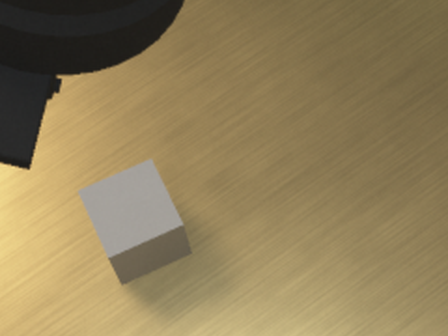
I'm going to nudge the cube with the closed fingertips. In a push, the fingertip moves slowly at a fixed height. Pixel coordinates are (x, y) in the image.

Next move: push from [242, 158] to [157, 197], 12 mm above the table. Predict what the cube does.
It slides, and turns counterclockwise by about 10° (seen from above).
